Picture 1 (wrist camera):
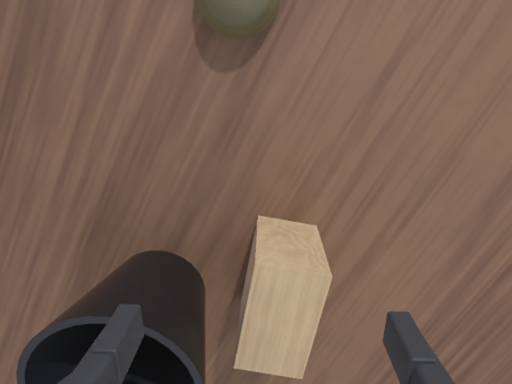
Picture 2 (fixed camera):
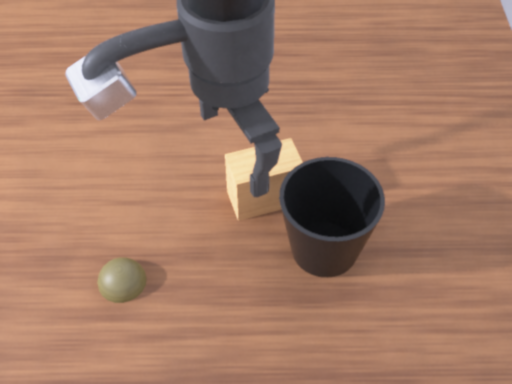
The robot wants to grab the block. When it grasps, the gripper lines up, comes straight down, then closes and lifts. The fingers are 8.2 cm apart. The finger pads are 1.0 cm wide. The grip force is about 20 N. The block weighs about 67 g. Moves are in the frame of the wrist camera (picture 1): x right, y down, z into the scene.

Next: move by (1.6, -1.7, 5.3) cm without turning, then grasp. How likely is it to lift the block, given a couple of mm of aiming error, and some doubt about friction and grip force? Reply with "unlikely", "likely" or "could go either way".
likely

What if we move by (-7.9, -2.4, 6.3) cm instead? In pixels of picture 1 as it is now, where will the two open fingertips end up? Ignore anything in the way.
(30, 230) and (186, 233)

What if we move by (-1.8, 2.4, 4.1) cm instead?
(132, 339) and (312, 344)

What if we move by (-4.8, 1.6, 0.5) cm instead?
(13, 360) and (243, 367)

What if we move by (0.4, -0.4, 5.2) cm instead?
(185, 273) and (353, 277)

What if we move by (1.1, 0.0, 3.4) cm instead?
(191, 291) and (379, 295)

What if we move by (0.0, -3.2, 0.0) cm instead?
(142, 226) and (384, 231)
